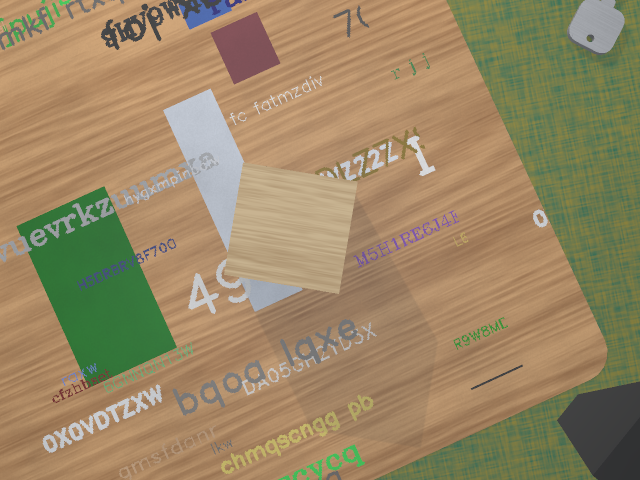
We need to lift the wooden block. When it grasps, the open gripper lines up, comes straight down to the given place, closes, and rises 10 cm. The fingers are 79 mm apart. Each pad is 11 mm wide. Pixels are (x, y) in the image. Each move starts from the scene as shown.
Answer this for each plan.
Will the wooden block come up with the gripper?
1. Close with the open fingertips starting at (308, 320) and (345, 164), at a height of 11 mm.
Yes.
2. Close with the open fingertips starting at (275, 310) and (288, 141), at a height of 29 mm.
Yes.
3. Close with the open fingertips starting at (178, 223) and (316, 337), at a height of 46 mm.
No.
